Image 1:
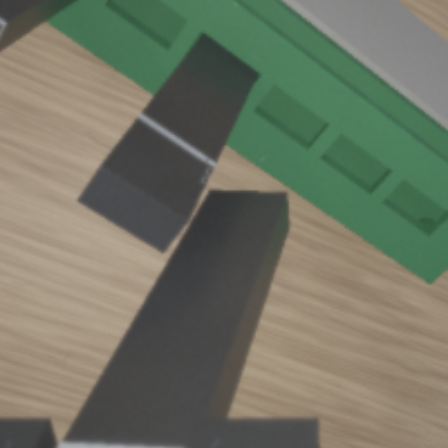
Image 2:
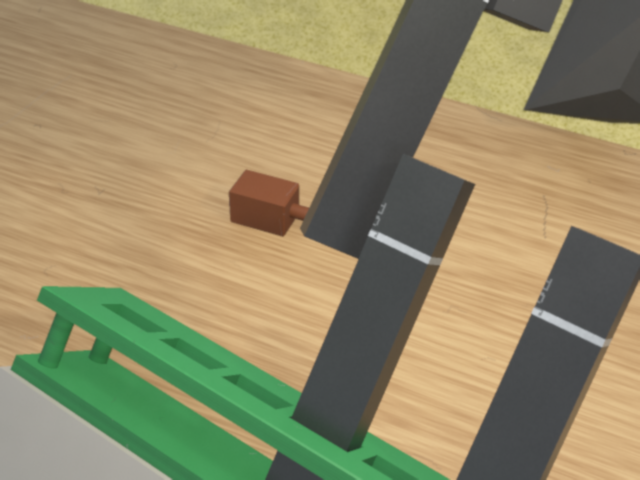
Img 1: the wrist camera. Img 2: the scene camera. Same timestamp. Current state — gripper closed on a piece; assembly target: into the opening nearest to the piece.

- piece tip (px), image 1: [250, 208]
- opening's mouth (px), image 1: [291, 117]
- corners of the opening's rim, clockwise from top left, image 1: [274, 83], [329, 124], [307, 150], [253, 111]
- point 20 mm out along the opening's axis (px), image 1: [279, 157]
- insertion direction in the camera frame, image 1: [0.04, -0.53, 0.84]
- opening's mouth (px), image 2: [257, 391]
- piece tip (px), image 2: [331, 244]
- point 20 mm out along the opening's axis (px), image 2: [291, 310]
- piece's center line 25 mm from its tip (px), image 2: [379, 142]
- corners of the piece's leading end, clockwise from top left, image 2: [299, 228], [357, 252], [363, 261], [303, 236]
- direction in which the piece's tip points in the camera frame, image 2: [-0.42, 0.89, 0.17]
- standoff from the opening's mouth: 37 mm
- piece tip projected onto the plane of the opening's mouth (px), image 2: [269, 391]
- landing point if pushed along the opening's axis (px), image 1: [278, 127]
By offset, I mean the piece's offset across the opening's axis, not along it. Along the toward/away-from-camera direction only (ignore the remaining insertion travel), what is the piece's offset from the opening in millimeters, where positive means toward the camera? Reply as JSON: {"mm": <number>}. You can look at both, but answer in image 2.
{"mm": -3}
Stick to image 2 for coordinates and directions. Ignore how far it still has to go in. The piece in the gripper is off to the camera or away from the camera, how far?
Away from the camera, 3 mm.
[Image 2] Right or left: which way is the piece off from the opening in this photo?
It's off to the right.
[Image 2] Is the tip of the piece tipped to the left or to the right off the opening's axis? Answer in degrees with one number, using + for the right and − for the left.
-2
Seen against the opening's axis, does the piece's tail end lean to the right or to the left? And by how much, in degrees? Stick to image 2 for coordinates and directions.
2° right
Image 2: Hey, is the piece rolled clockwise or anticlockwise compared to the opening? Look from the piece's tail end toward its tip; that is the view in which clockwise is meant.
anticlockwise
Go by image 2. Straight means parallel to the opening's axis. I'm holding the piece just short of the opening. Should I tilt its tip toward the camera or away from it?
Toward the camera.
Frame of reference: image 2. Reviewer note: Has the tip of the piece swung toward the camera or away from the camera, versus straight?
The tip has swung 2° away from the camera.
